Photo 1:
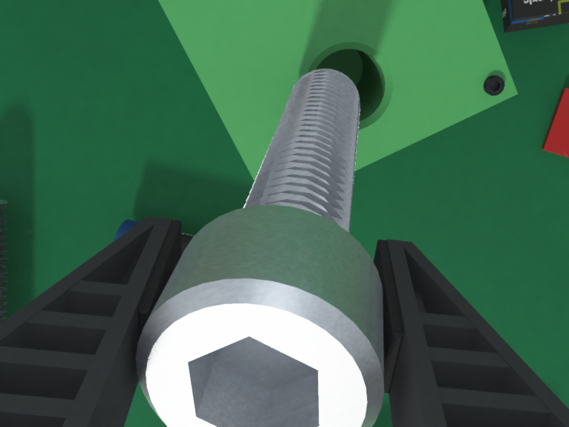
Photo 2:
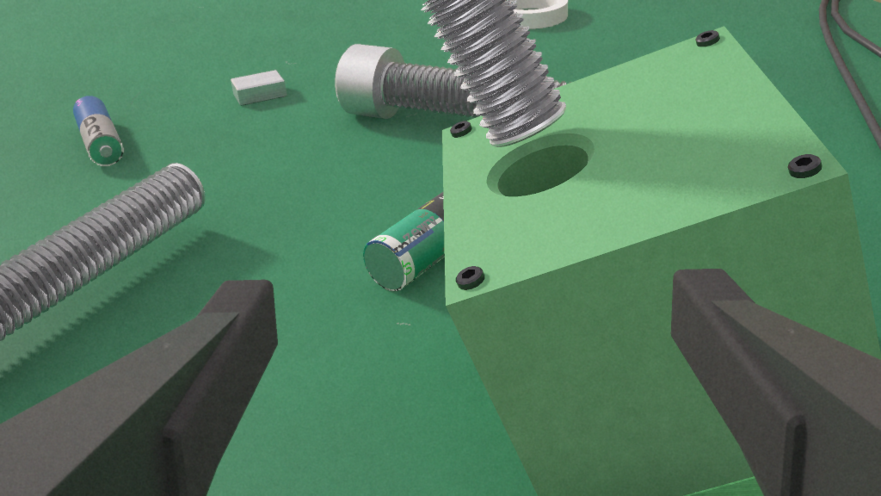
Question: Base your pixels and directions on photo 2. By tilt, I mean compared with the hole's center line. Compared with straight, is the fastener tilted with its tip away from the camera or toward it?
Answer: It's tilted with its tip toward the camera.
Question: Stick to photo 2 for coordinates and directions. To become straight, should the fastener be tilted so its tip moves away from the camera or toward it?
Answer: It should be tilted so its tip moves away from the camera.
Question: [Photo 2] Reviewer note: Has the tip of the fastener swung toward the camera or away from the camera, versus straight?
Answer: The tip has swung 11.1° toward the camera.
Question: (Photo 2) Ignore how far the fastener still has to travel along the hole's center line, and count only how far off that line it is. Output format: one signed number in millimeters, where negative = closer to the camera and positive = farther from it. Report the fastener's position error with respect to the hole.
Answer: 7.6
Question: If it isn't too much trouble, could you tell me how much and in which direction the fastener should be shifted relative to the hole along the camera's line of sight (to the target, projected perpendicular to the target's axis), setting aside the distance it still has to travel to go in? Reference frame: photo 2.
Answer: 7.6 mm toward the camera
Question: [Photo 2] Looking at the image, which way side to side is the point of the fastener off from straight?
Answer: Right
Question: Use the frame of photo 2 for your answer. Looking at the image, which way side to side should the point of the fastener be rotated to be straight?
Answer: Left
